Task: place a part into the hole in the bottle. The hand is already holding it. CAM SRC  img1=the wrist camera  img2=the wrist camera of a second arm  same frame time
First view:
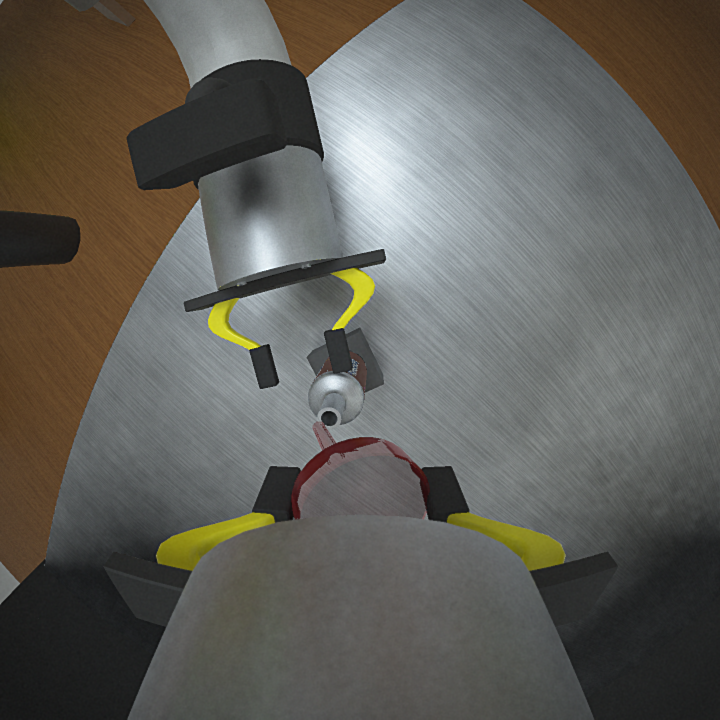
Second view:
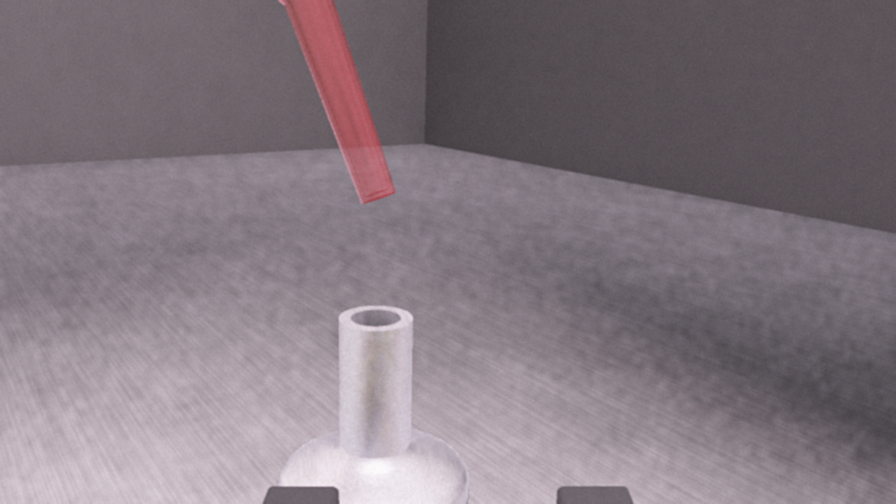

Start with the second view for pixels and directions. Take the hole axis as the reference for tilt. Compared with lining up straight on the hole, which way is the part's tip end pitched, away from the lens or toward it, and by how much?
Toward the lens, 6.6°

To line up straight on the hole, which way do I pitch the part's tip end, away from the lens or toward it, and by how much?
Away from the lens, 6.6°

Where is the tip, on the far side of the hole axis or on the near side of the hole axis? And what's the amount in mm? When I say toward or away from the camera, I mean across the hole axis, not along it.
near side, 5 mm

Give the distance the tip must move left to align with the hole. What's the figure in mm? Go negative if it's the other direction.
0

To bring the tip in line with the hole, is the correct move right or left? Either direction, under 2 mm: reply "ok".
ok

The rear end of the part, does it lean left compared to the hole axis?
yes

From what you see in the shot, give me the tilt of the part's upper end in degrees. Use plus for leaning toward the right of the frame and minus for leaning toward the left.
-19.9°

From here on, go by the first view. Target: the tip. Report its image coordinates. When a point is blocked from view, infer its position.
(318, 426)

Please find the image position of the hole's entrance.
(329, 418)

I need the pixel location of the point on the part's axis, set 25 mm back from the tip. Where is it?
(332, 453)

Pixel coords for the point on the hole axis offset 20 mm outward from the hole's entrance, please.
(323, 436)

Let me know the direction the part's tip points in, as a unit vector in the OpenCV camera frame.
[-0.32, -0.22, 0.92]

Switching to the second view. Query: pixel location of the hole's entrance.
(375, 317)

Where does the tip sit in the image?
(378, 197)

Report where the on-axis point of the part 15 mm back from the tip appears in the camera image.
(344, 100)

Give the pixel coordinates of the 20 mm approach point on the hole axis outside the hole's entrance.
(376, 196)

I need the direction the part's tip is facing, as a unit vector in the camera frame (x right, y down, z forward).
[0.32, 0.93, 0.17]

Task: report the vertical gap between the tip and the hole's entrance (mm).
21 mm

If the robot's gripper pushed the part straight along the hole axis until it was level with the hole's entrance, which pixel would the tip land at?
(378, 328)

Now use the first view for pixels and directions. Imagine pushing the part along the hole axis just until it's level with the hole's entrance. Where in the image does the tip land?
(325, 409)
